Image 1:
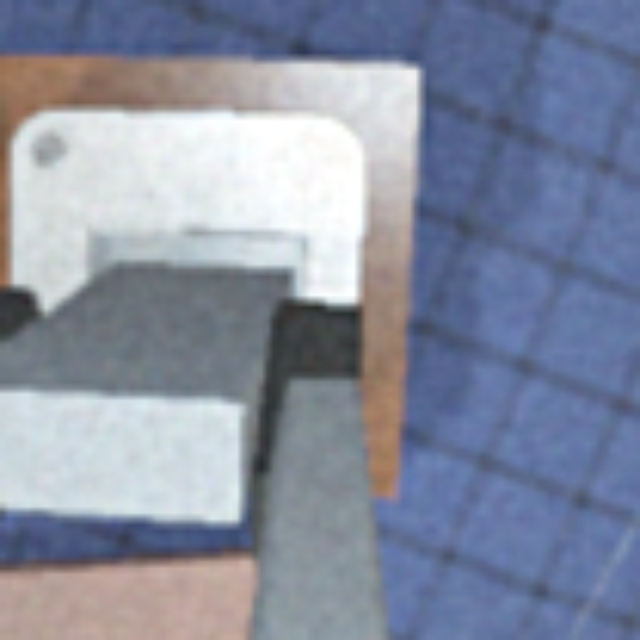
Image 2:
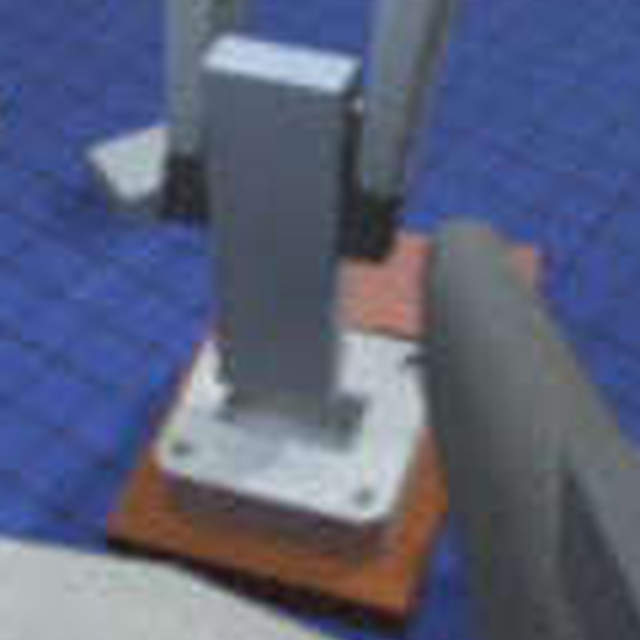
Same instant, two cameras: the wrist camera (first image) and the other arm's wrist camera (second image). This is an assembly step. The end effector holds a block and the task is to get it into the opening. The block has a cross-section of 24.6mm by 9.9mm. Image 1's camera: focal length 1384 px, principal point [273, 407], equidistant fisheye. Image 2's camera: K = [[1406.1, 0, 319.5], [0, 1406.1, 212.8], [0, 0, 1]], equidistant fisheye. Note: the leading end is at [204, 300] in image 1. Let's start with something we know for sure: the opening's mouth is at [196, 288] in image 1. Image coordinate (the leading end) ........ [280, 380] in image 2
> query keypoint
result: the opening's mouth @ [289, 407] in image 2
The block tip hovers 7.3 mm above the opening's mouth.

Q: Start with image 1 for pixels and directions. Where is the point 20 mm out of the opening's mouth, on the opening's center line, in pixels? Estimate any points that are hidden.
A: [176, 312]
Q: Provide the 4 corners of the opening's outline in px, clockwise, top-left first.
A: [95, 233], [301, 241], [297, 345], [94, 335]
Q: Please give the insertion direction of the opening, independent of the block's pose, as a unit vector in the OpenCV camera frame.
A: [0.07, -0.23, 0.97]
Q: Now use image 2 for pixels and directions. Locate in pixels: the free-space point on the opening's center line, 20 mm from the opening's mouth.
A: [289, 340]
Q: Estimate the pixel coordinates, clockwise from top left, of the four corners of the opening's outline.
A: [234, 367], [366, 398], [347, 449], [211, 415]
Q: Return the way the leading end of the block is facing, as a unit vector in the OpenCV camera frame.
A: [-0.02, 0.77, 0.64]
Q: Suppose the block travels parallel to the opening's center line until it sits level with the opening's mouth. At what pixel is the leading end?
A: [280, 403]
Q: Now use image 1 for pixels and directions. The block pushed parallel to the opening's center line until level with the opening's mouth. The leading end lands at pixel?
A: [210, 291]
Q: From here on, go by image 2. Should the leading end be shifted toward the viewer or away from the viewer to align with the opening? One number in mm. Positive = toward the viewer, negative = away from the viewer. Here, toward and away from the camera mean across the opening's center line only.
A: 1
